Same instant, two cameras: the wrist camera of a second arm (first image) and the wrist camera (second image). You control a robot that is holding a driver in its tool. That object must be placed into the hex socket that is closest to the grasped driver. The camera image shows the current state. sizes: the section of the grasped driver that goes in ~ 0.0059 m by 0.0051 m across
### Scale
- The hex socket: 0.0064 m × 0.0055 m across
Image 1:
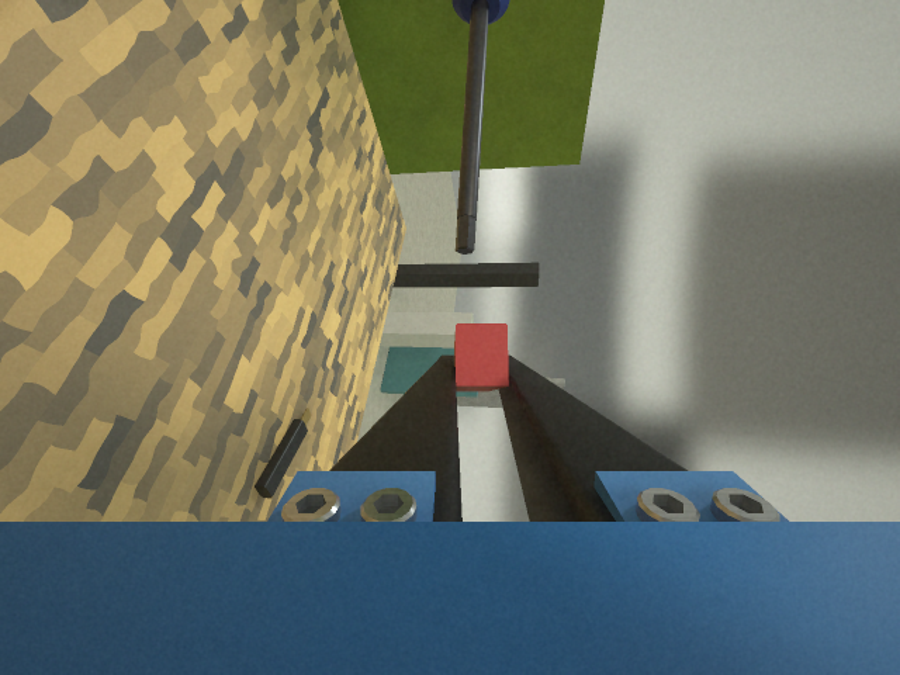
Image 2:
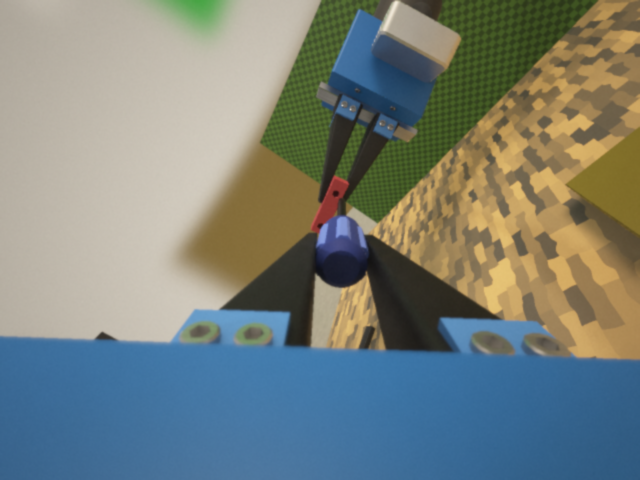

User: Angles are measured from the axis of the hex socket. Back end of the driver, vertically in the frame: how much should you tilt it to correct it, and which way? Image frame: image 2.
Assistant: 2°, down
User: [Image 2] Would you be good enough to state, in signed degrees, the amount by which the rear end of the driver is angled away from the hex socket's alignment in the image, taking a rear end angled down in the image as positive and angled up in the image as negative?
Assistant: -2°
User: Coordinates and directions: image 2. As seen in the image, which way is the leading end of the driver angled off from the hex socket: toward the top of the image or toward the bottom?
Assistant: bottom
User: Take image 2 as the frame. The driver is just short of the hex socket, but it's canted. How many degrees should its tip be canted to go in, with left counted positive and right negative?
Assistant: +3°
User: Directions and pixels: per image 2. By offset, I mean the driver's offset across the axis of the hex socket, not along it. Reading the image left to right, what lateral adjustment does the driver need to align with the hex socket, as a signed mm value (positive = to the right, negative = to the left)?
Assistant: -3.6 mm
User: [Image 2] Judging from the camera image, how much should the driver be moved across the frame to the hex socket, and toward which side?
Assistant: 3.6 mm toward the left
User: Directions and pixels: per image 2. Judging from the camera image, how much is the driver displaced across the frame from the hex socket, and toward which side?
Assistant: 3.6 mm toward the right
